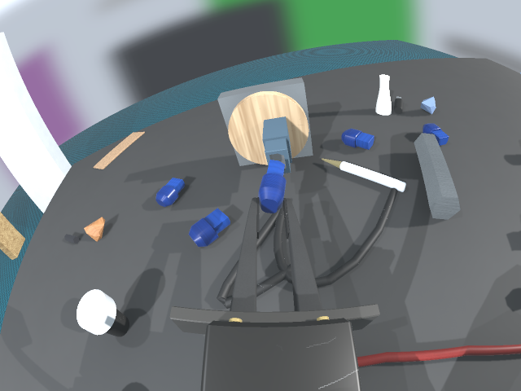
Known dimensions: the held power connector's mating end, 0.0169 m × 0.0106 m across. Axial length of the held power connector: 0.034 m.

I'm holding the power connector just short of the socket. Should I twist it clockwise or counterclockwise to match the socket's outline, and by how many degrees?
Counterclockwise, 14 degrees.

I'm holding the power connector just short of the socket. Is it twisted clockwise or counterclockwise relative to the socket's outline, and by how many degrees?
Clockwise, 14 degrees.

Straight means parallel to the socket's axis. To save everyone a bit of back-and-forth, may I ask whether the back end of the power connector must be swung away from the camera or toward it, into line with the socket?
Toward

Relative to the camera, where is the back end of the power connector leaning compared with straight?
Away from the camera

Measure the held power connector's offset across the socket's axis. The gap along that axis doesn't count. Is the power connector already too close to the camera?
Yes

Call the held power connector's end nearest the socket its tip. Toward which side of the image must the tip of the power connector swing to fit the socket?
Left

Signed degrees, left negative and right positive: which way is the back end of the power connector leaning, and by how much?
-8°
